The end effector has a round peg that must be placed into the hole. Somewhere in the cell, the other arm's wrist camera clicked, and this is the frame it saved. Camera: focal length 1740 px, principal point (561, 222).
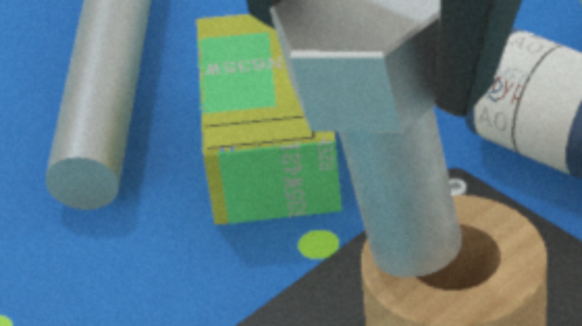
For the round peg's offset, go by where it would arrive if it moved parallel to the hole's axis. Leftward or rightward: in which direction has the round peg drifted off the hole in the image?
Leftward
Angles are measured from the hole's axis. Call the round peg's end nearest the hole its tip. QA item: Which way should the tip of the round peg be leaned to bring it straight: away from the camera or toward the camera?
The tip should be leaned 4.2° away from the camera.
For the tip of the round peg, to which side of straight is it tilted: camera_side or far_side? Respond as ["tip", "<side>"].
["tip", "camera_side"]
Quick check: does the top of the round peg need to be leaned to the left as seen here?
No.
